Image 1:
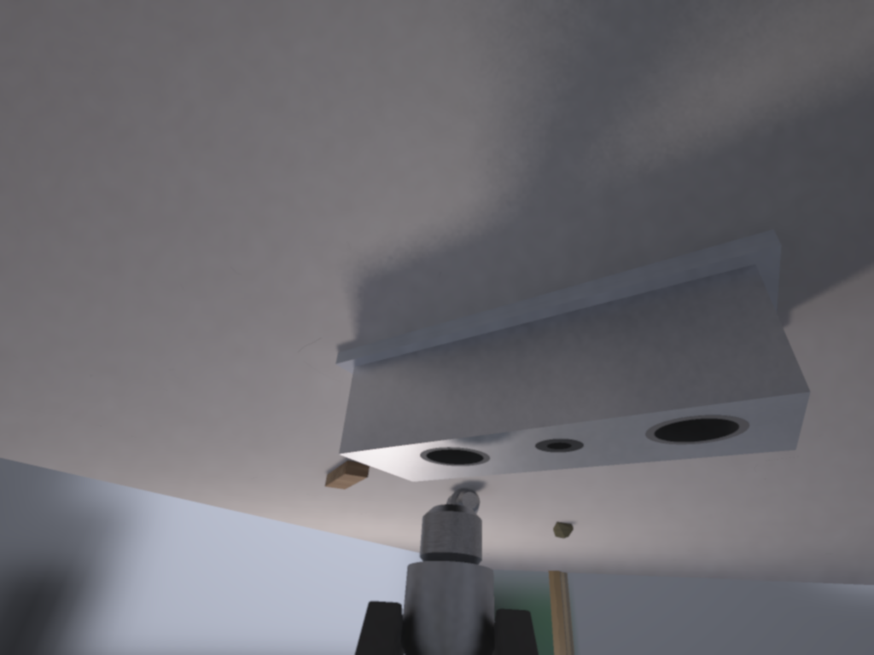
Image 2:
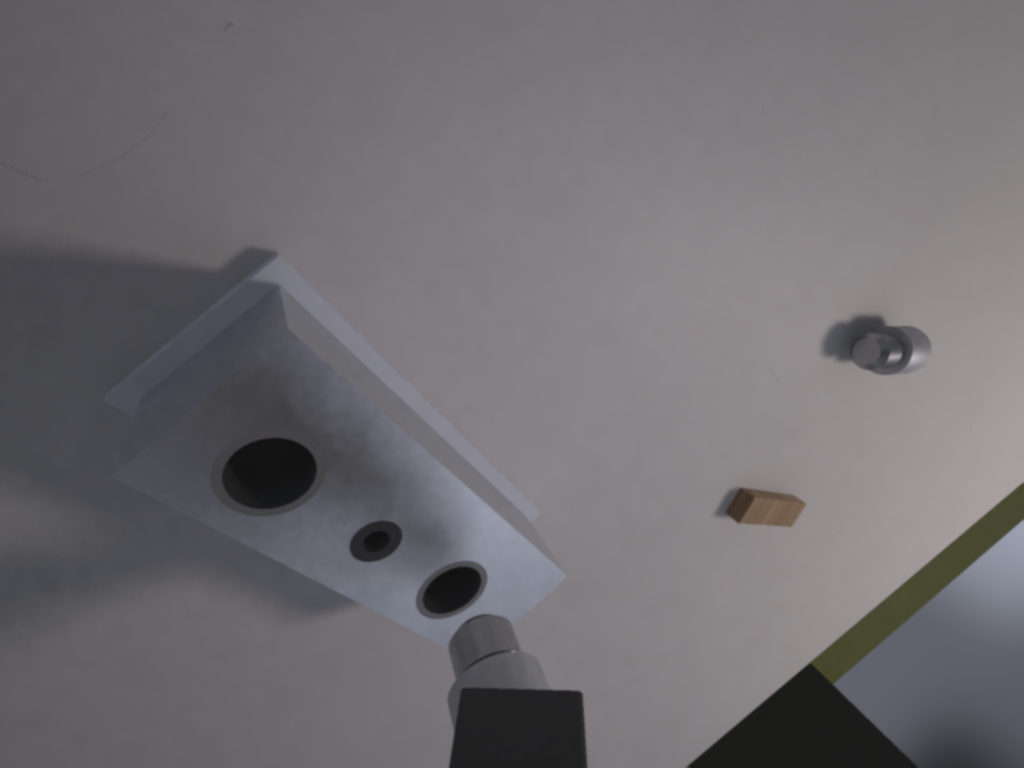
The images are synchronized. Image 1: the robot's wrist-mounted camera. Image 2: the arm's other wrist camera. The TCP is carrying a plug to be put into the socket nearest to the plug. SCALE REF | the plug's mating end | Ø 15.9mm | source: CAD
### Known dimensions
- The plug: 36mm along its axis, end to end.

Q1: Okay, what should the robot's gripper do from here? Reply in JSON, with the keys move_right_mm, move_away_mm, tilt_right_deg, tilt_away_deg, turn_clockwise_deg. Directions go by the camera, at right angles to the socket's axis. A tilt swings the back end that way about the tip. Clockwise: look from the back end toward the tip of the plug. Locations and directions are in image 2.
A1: {"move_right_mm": -1.8, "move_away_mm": -0.5, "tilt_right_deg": 6, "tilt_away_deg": 1, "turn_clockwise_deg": 0}
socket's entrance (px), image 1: [454, 457]
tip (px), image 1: [452, 510]
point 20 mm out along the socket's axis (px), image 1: [452, 535]
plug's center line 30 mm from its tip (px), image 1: [447, 649]
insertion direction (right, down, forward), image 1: [0.05, -0.85, 0.52]
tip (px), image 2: [478, 630]
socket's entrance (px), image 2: [452, 590]
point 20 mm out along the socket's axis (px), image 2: [481, 655]
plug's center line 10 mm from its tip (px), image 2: [490, 668]
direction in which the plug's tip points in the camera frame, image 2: [-0.33, -0.46, 0.83]
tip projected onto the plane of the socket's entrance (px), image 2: [459, 588]
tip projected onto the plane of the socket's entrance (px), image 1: [454, 458]
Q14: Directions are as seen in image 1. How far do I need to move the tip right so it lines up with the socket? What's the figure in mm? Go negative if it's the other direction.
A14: +0.2
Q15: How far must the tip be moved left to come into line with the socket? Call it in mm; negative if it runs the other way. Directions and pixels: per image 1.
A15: -0.2
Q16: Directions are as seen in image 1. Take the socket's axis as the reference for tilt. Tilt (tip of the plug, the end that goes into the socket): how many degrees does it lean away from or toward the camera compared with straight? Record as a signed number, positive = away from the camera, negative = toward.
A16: 6°
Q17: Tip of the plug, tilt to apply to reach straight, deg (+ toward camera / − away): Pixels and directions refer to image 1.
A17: 6°
